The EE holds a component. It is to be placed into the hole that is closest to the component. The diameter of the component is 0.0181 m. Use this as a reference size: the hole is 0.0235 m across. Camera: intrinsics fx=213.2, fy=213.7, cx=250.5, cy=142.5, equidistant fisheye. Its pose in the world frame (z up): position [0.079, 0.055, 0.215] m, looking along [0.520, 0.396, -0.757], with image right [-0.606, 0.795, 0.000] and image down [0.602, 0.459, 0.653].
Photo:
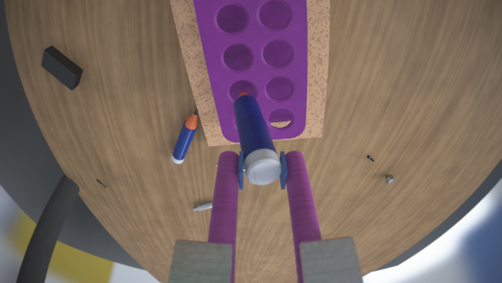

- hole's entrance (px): [242, 92]
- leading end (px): [241, 91]
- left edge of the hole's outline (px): [229, 91]
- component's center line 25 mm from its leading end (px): [245, 106]
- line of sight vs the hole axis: 27 degrees
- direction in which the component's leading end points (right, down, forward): [-0.16, -0.62, 0.77]
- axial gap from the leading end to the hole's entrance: 12.1 mm
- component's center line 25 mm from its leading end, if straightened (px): [240, 107]
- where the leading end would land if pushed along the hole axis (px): [242, 85]
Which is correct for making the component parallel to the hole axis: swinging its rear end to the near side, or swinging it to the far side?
far side
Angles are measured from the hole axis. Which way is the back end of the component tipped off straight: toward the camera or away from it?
The back end is tipped toward the camera.
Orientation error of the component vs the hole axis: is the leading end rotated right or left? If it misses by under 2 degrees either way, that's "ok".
left
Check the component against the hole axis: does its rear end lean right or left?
right
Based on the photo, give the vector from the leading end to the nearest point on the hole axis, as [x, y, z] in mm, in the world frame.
[5.9, 4.5, 0.0]
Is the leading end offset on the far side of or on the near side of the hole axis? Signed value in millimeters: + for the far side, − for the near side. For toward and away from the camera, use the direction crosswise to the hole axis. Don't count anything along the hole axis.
-7.4
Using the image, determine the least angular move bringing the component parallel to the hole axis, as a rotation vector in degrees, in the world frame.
[6, 7, 0]
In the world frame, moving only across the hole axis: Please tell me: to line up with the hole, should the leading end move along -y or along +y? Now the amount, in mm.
4.5 mm +y
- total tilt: 9 degrees
